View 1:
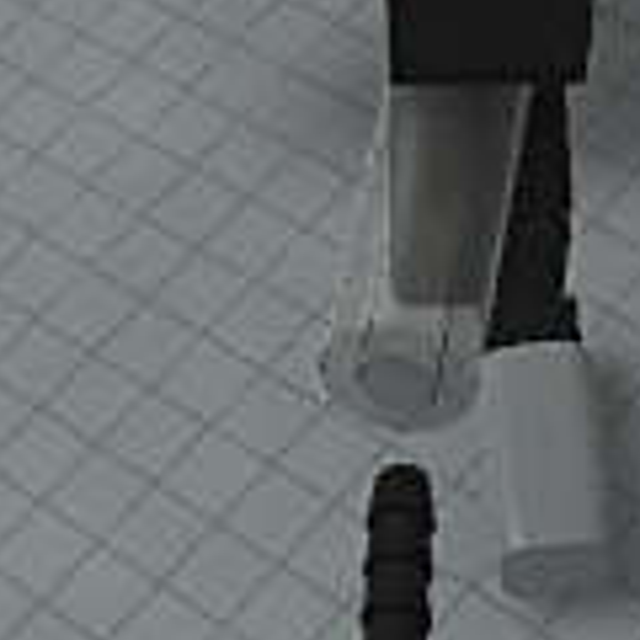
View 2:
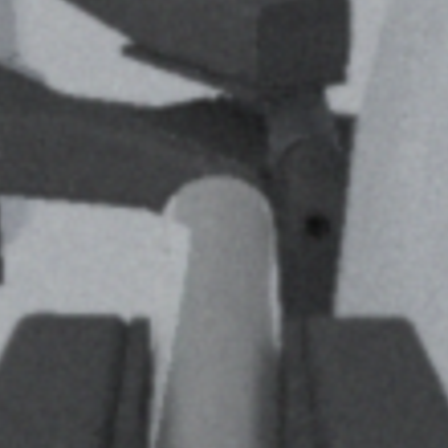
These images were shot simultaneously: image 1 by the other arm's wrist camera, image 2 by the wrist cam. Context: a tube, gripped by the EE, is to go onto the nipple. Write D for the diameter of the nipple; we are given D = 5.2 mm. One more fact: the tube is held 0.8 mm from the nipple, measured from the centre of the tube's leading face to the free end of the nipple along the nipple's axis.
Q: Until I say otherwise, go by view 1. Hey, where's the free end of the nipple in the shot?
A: (402, 481)

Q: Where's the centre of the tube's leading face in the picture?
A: (397, 382)

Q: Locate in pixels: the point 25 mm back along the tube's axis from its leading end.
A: (449, 134)

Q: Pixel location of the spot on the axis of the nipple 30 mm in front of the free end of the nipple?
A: (416, 194)

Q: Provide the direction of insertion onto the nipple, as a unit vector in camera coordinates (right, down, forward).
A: [-0.05, 0.86, -0.51]

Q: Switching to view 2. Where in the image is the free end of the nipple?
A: (317, 226)

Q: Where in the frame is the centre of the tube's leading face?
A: (218, 224)

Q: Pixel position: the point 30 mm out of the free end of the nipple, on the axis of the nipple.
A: (340, 369)

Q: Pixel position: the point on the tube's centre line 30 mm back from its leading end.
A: (215, 405)

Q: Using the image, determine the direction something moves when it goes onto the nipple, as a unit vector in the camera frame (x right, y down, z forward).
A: [0.01, -0.42, 0.91]

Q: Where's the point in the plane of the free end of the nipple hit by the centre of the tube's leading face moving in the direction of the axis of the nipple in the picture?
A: (218, 221)

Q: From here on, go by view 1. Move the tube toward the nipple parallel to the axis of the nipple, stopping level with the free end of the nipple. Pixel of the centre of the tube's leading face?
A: (397, 391)

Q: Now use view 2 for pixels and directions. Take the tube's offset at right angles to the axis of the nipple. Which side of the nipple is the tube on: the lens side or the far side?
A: the lens side

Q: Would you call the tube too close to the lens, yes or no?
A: Yes

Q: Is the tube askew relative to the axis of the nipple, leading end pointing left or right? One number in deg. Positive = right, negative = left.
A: 1

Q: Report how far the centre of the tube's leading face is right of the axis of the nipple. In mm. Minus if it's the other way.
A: -9.8

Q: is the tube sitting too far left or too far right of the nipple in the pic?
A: too far left

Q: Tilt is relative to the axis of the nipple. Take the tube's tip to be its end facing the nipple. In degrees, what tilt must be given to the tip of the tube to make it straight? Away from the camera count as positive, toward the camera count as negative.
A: +7°

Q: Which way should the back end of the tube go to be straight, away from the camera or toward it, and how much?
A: Toward the camera, 7 degrees.

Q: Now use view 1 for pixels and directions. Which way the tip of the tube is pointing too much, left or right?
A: It points too much to the left.
